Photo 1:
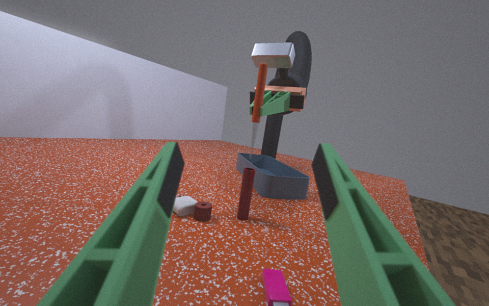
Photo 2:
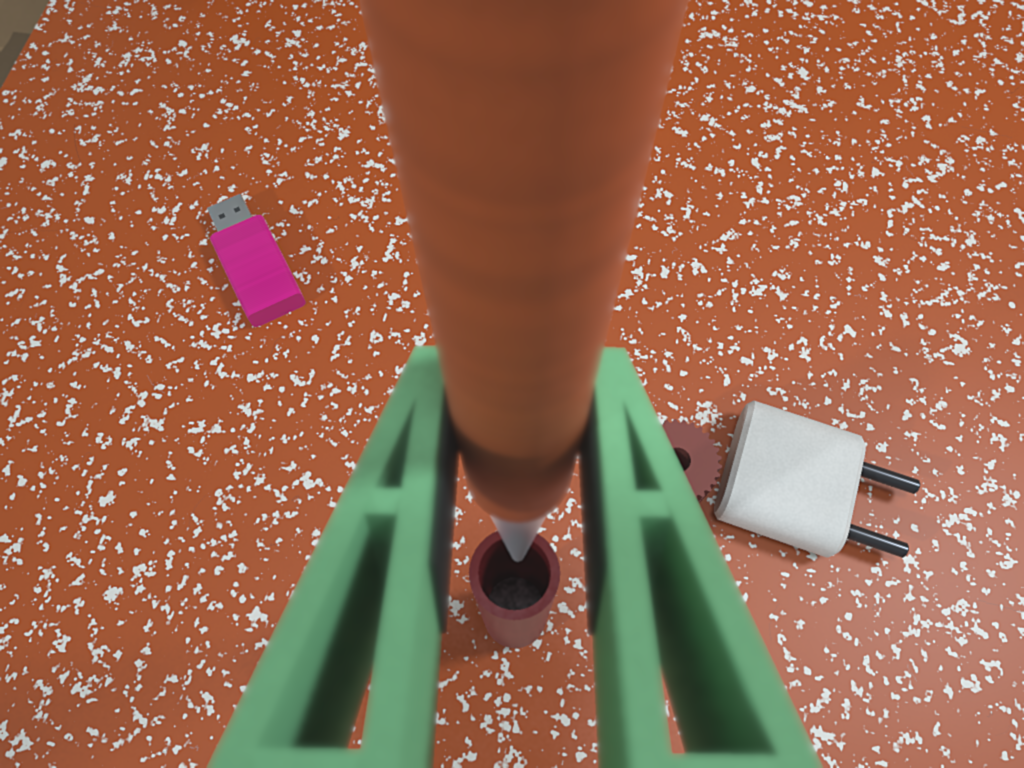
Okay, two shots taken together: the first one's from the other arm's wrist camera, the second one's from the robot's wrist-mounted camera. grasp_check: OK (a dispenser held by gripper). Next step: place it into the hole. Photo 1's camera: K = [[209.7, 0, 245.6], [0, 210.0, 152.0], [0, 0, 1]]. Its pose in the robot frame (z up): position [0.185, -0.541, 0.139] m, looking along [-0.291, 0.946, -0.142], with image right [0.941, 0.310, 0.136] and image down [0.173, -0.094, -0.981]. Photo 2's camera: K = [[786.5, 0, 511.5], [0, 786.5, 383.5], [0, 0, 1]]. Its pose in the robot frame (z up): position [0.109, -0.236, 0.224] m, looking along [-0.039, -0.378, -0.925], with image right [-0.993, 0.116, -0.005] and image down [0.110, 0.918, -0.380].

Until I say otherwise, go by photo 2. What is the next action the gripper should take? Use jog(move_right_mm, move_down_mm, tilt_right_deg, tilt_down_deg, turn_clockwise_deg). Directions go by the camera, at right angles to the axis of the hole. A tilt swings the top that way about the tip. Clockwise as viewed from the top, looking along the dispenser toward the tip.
jog(-0.6, 0.6, 0, 0, 0)
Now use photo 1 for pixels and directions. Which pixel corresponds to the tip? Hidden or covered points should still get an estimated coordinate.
(250, 158)
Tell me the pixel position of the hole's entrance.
(249, 169)
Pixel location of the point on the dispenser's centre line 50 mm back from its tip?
(255, 123)
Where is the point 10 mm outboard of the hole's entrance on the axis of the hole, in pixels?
(250, 162)
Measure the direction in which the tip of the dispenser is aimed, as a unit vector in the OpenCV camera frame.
[-0.14, 0.98, 0.14]
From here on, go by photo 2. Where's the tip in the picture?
(517, 555)
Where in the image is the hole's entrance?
(514, 572)
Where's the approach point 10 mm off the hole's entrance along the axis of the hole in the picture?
(514, 563)
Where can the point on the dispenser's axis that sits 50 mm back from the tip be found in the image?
(518, 475)
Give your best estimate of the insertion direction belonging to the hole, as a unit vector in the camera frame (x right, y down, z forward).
[0.01, 0.38, 0.92]
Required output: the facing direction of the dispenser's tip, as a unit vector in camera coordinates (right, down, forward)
[0.01, 0.38, 0.92]
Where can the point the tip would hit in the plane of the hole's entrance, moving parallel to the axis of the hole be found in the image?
(517, 569)
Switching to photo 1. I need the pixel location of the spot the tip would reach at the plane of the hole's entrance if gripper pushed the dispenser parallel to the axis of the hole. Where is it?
(248, 168)
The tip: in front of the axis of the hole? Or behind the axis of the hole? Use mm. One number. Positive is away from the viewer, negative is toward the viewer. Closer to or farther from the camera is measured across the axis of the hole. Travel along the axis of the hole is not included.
-0.3
